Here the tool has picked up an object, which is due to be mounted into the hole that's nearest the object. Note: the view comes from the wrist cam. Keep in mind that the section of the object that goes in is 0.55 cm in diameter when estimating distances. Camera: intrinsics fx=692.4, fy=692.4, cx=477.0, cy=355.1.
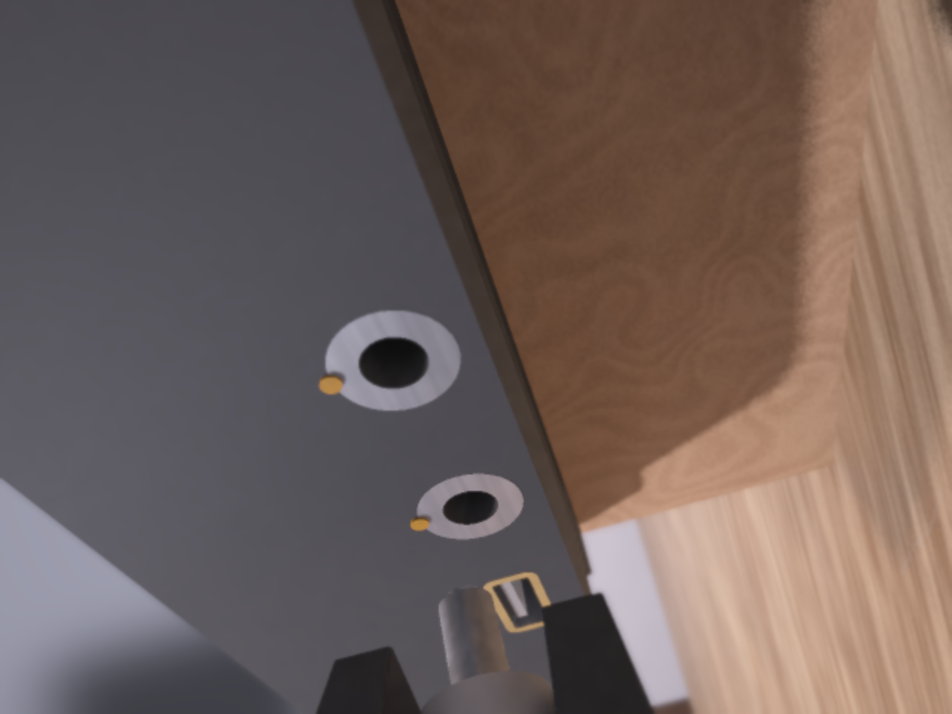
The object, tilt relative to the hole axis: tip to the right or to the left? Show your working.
Tip at (464, 596)
10 mm back along its center line: (484, 694)
If it were straight, that would be at (476, 698)
The difference has a component of 8.3 px to the right
At about 11.14 px/mm, that's 8.3 / 11.14 = 0.7 mm
Its tail end leans asin(0.7 / 10) = 4° that way, so its tip points to the left
So: Left
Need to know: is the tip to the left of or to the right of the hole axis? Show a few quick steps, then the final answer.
Tip at (464, 596), hole at (470, 507)
Gap along the axis ≈ 9.1 mm
Pushed straight in, it lands at (455, 520)
Its miss has a component of 16.6 px to the left
Scale that way ≈ 9.13 px/mm
Offset = 16.6 / 9.13 = 1.8 mm
So: Left
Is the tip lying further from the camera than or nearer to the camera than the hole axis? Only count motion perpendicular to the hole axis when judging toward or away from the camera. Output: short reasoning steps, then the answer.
Tip at (464, 596), hole at (470, 507)
Gap along the axis ≈ 9.1 mm
Pushed straight in, it lands at (455, 520)
Its miss has a component of 11.0 px further from the camera
Scale that way ≈ 5.4 px/mm
Offset = 11.0 / 5.4 = 2.0 mm
So: Further
